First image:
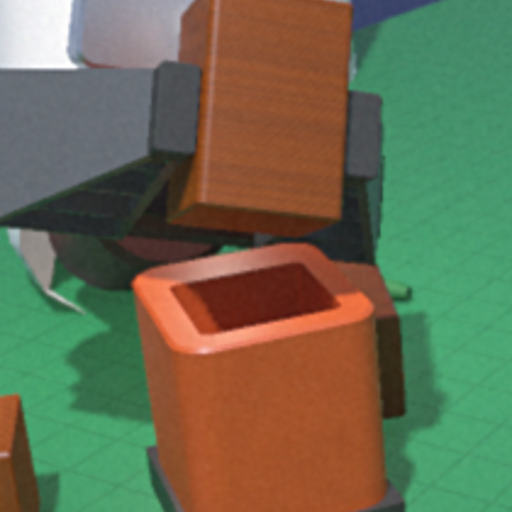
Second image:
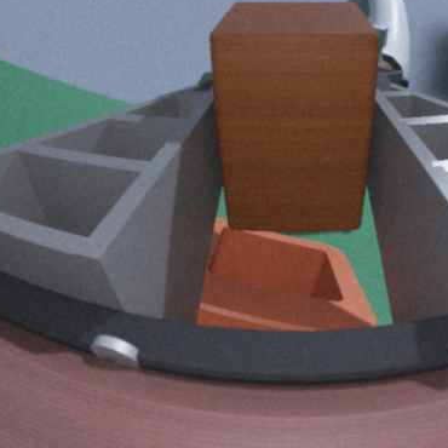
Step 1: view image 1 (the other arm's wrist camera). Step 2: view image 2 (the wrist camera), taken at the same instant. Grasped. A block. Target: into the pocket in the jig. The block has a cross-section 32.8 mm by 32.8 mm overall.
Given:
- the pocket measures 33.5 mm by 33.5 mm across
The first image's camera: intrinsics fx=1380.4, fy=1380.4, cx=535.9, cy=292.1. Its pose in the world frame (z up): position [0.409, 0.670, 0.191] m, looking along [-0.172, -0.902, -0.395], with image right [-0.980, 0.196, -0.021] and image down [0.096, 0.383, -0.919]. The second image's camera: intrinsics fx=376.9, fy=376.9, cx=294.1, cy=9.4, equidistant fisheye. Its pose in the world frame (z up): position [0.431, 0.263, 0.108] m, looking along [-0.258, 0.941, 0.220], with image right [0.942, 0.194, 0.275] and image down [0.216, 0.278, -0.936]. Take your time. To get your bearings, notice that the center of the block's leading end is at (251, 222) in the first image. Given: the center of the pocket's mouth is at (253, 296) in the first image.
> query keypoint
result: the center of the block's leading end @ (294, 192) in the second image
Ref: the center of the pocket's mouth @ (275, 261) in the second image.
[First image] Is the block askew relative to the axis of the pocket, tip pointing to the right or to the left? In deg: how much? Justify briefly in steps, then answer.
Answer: Tip at (251, 222)
50 mm back along its center line: (265, 10)
If it were straight, that would be at (227, 3)
The difference has a component of 38.6 px to the right
At about 4.55 px/mm, that's 38.6 / 4.55 = 8.5 mm
Its top leans asin(8.5 / 50) = 10° that way, so its tip points to the left
Answer: Left, 10°

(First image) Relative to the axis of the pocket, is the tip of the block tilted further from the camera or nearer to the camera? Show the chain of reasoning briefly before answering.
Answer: If it were straight, the block would be seen about 70° from end-on
It's seen about 98° from end-on
Its top leans 98 - 70 = 28° further from the camera, so its tip points nearer to the camera
Answer: Nearer

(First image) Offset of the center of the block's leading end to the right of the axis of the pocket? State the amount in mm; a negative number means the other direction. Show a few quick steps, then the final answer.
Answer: Tip at (251, 222), pocket at (253, 296)
Gap along the axis ≈ 20.3 mm
Pushed straight in, it lands at (260, 303)
Its miss has a component of 5.9 px to the right
Scale that way ≈ 4.32 px/mm
Offset = 5.9 / 4.32 = 1.4 mm
Answer: +1.4

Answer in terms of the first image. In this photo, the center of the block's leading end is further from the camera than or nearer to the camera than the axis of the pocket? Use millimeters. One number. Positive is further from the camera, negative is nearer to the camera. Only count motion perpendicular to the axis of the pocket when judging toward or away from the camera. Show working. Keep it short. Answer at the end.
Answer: The first image: tip at (251, 222), pocket at (253, 296)
The second image: tip at (294, 192), pocket at (275, 261)
Let g be the gap along the axis, d the offset away from the first image's camera, and s the offset to the right in the first image
s ≈ 1.4 mm
In the first image it looks 16.9 mm out along the axis: 0.92 g + 0.39 d = 16.9
In the second image it looks 20.4 mm out along the axis: 0.91 g - 0.42 d + 0.04 s = 20.4
Solving: g = 20.3 mm, d = -4.5 mm
Answer: -4.5

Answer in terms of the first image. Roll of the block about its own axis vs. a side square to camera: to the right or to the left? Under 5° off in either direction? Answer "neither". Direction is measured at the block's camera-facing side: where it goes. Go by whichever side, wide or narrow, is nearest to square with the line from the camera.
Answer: Right

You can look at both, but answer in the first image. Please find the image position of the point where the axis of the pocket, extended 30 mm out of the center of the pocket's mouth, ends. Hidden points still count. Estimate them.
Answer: (240, 176)

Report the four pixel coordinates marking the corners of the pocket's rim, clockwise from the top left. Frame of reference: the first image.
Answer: (167, 286), (300, 260), (344, 307), (201, 337)

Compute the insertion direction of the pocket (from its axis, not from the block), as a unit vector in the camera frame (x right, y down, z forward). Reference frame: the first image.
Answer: [0.02, 0.92, 0.39]

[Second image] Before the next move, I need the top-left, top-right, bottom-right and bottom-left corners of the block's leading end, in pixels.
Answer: (244, 159), (345, 159), (359, 229), (229, 229)

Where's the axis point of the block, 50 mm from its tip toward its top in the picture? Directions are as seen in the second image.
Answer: (294, 15)

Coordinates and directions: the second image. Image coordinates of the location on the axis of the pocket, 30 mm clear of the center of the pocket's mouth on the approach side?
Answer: (306, 163)

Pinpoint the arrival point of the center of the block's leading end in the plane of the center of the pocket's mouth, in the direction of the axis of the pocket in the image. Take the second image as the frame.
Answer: (274, 254)

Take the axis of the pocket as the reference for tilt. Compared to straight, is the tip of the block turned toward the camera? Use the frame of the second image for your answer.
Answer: No

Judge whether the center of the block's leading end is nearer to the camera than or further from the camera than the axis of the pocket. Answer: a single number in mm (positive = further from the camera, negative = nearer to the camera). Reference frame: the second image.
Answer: +4.8

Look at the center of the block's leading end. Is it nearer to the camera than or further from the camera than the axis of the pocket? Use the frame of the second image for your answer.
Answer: Further

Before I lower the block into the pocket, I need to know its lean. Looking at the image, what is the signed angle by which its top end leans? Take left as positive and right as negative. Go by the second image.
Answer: 12°

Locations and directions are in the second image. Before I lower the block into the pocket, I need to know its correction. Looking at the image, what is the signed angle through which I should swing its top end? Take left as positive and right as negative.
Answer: -12°

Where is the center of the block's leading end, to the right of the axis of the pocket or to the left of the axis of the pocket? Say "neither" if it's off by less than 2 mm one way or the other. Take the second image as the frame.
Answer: neither
